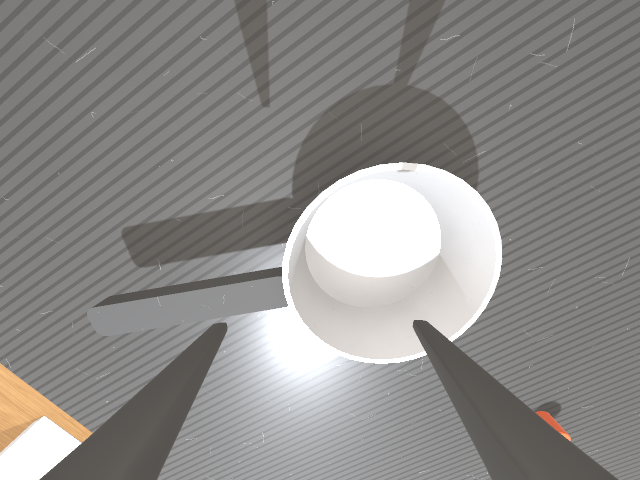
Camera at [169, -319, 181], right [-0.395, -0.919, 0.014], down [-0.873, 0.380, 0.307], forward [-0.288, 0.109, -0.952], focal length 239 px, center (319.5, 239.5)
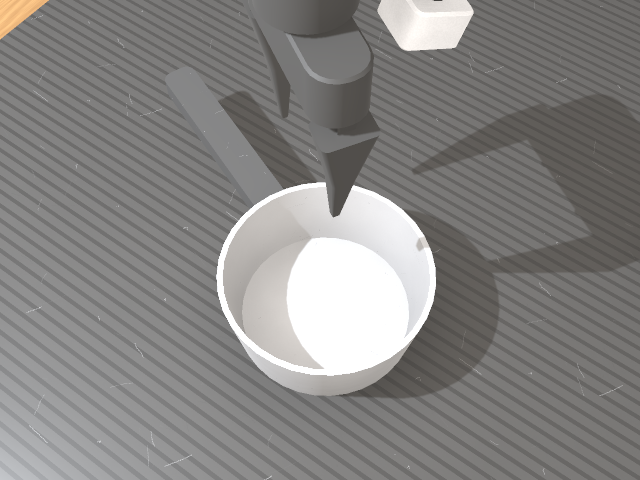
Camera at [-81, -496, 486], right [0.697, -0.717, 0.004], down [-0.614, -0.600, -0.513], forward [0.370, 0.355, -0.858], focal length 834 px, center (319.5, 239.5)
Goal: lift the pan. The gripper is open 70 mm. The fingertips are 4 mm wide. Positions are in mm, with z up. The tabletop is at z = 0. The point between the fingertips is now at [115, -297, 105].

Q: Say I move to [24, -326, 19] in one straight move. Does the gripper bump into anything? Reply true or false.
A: true

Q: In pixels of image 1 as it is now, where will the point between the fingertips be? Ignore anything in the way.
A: [395, 331]

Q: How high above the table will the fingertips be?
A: 19 mm
